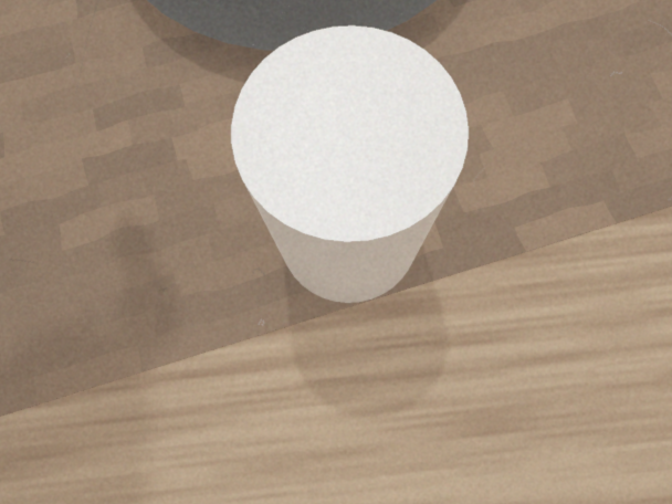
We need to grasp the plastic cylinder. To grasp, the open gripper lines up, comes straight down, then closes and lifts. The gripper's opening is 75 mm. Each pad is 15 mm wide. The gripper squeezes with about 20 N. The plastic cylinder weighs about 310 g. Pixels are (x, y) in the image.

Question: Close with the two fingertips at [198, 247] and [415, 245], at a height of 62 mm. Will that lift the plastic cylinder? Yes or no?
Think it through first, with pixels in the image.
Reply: Way in: a finger hits the plastic cylinder at [456, 179].
Answer: No
